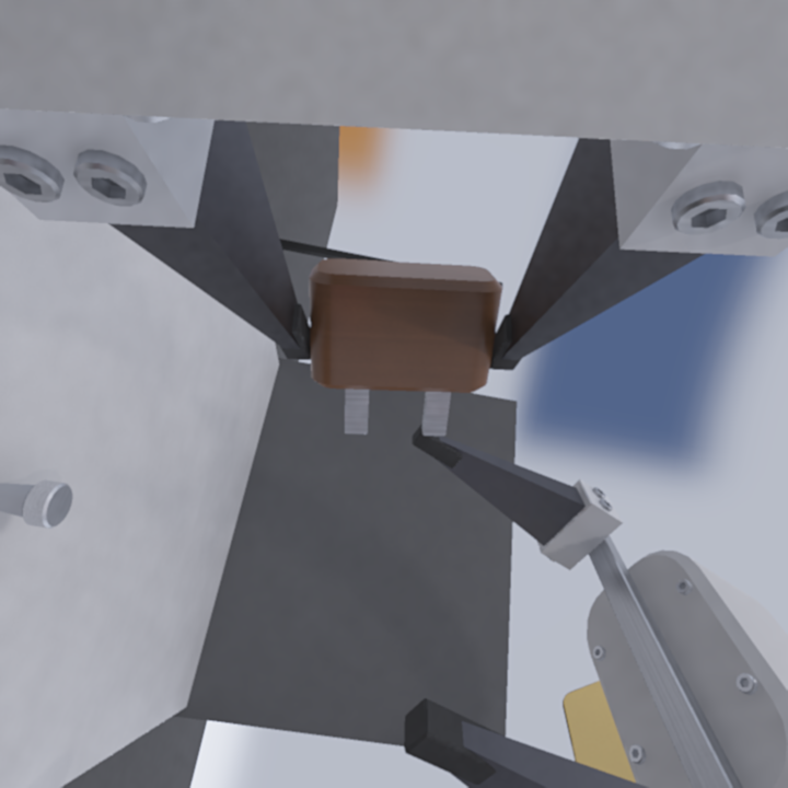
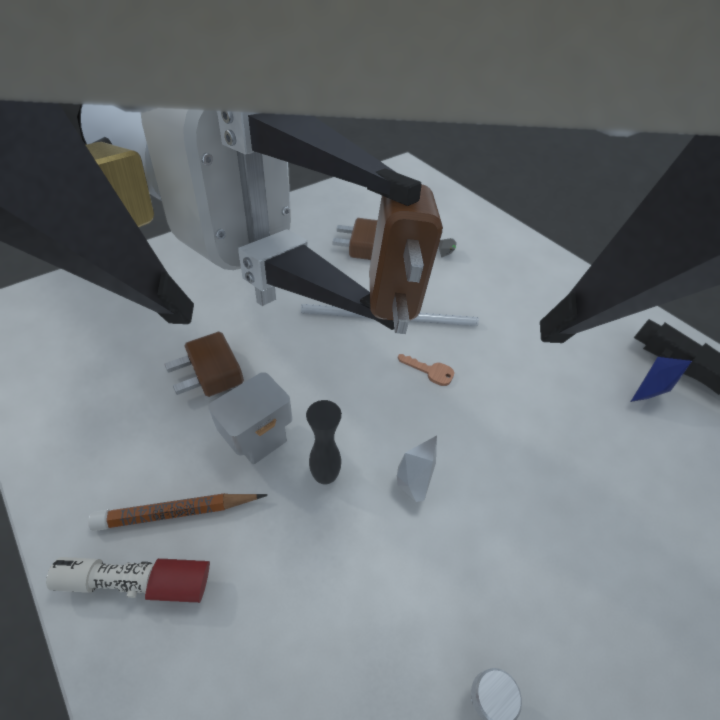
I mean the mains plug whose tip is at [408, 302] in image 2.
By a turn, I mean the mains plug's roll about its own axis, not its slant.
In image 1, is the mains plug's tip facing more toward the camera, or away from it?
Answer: away
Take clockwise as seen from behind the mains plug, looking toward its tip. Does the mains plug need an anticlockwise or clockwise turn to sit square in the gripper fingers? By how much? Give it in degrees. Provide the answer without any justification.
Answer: 5 degrees clockwise
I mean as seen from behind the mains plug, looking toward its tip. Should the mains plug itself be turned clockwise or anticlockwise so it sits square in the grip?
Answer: clockwise
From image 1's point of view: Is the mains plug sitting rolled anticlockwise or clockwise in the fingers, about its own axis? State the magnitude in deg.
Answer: 5 degrees anticlockwise
